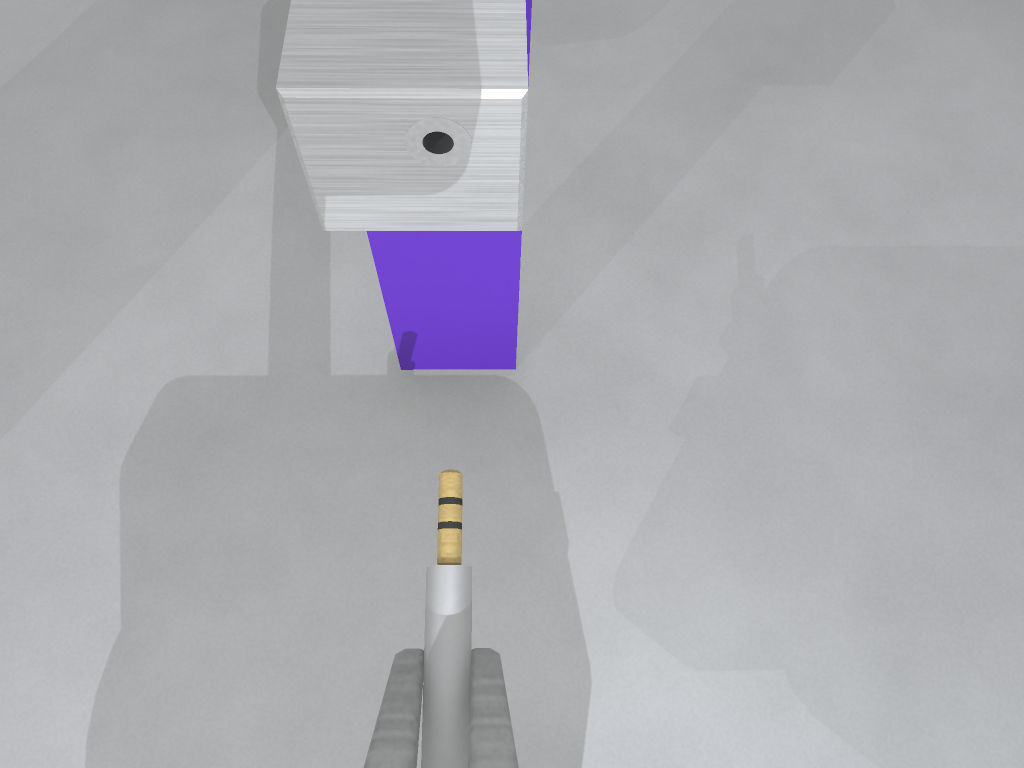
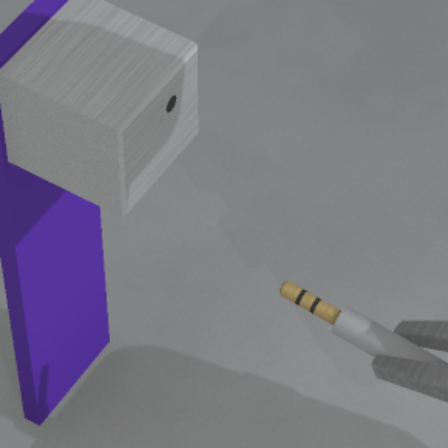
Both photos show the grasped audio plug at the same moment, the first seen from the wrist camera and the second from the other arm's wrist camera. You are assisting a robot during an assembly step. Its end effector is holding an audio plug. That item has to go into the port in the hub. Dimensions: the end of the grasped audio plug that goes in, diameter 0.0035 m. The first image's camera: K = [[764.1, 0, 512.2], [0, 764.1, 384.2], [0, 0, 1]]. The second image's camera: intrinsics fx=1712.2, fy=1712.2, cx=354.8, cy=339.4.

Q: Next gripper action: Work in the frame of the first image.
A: Tilt the audio plug's rear end 6° nearer to the camera, pivoting on its tip. Shift the audio plug 3.0 mm to the left and 39.3 mm nearer to the camera. Then guide it straight in.
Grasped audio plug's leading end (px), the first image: (450, 471)
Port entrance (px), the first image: (438, 142)
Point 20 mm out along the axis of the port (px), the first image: (432, 284)
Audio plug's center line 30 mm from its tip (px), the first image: (447, 688)
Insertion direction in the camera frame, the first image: [-0.01, -0.90, 0.44]
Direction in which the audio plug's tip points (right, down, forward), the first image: [-0.01, -0.94, 0.34]
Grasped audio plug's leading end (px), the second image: (282, 286)
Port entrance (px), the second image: (171, 103)
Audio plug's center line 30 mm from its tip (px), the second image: (405, 357)
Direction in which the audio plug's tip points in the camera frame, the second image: [-0.86, -0.49, 0.15]
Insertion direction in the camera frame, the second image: [-0.87, -0.43, 0.24]
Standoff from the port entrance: 26.8 mm
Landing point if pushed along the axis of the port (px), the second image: (173, 233)
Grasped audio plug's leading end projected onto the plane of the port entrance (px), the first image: (454, 317)
